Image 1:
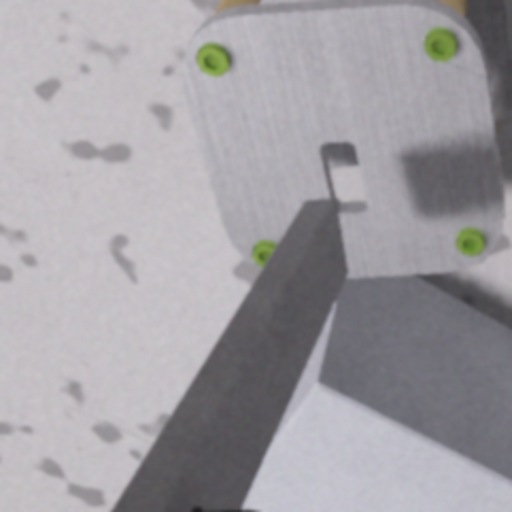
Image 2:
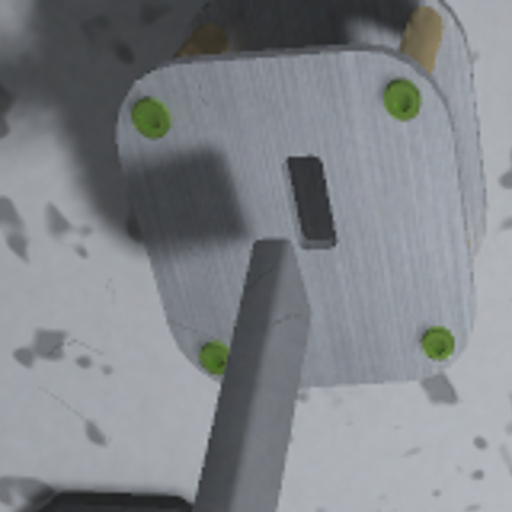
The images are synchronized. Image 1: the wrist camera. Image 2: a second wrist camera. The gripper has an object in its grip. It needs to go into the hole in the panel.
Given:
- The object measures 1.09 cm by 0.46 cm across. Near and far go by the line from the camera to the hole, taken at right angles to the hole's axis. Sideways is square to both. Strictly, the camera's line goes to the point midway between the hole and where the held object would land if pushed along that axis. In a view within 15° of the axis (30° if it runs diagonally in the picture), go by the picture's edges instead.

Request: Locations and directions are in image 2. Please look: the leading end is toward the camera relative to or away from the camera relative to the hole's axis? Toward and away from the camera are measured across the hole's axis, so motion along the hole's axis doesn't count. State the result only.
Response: away
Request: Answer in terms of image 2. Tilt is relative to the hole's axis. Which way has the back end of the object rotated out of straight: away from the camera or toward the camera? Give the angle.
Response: Away from the camera, 12°
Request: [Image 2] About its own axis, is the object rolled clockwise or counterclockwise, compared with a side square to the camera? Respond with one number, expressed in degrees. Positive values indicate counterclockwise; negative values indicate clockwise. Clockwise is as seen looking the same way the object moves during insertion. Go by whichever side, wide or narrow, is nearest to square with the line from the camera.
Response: 24
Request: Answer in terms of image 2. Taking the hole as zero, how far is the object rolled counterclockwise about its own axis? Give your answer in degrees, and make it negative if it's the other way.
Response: 0
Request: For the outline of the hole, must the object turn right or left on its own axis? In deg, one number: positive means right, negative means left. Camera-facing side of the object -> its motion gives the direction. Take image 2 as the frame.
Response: 0
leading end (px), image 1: (325, 239)
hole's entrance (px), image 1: (343, 178)
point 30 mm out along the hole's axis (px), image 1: (312, 297)
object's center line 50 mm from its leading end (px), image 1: (240, 400)
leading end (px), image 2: (283, 280)
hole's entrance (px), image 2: (309, 204)
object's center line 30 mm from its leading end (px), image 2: (247, 458)
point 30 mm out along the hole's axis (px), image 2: (269, 300)
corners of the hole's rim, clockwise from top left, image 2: (279, 158), (320, 155), (338, 248), (299, 251)
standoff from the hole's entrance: 19.5 mm
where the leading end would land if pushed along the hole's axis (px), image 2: (308, 220)
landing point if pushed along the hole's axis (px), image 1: (345, 166)
